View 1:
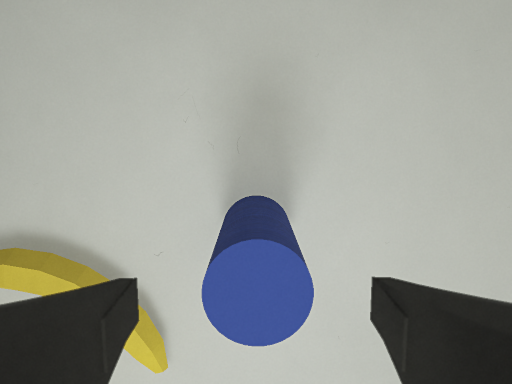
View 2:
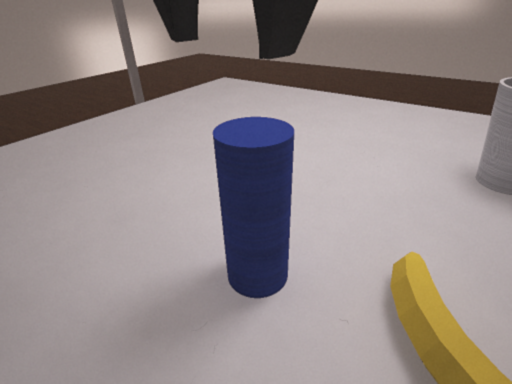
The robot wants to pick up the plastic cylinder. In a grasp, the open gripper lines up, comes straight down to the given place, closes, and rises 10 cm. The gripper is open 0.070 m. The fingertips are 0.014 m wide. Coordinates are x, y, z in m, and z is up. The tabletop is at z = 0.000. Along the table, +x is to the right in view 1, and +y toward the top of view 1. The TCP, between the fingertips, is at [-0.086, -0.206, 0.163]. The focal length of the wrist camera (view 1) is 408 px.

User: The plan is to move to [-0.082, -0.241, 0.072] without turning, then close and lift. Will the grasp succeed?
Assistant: Yes

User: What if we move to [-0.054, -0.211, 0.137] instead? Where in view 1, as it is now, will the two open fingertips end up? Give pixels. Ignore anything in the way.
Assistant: [247, 283] and [438, 283]

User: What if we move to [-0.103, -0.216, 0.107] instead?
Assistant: [138, 269] and [296, 268]

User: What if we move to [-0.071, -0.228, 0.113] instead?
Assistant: [207, 300] and [370, 299]

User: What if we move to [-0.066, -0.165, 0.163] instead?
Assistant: [205, 164] and [448, 163]
